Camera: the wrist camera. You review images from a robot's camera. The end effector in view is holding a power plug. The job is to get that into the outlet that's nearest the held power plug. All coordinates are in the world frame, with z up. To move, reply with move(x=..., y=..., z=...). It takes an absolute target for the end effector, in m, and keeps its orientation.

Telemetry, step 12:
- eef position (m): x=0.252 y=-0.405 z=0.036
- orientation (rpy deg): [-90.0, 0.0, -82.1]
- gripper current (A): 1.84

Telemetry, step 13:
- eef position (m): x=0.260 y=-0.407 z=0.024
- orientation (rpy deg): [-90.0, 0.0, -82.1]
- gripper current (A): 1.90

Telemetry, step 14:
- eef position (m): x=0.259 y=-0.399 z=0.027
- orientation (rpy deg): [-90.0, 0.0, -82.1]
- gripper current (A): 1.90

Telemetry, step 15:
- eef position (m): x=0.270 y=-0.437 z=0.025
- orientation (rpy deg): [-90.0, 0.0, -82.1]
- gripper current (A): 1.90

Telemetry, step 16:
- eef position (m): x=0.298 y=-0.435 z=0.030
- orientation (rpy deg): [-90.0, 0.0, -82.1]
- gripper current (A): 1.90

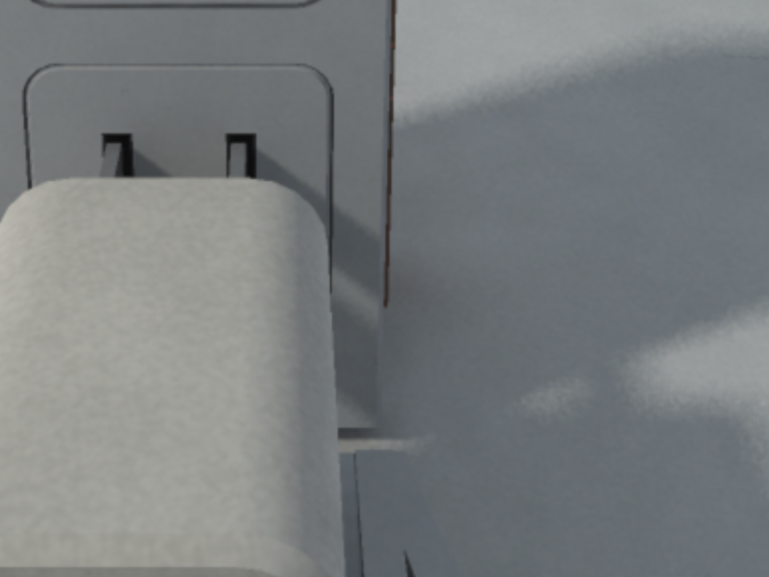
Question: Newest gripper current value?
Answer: 1.90 A

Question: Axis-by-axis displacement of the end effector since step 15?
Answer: x=0.028 y=0.002 z=0.005
